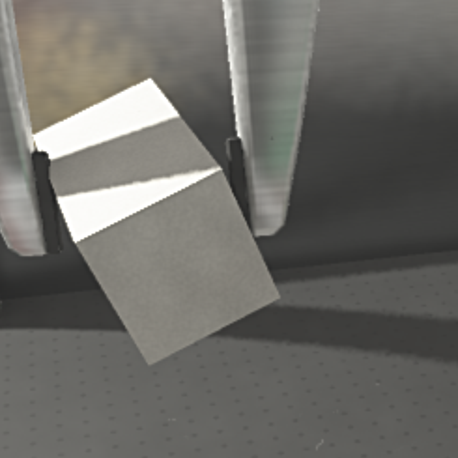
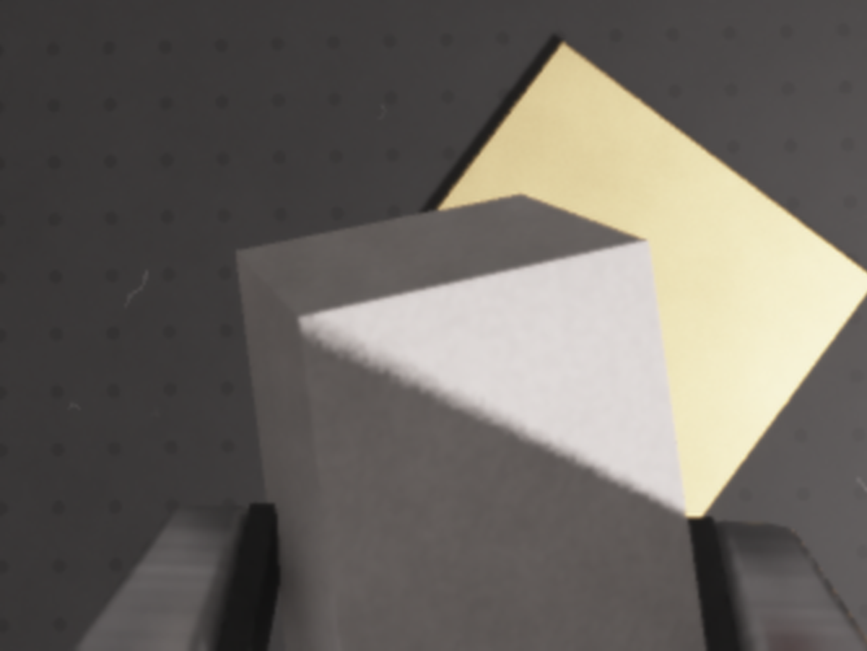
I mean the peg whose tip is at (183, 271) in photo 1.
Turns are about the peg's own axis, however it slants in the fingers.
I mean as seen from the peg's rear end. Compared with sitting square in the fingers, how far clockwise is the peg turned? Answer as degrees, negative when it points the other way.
19
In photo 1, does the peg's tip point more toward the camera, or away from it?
toward
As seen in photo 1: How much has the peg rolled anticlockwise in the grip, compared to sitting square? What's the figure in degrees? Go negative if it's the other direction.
19
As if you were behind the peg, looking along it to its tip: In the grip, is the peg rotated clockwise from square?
yes
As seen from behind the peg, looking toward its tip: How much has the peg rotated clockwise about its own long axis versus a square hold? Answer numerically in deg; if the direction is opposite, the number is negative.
19
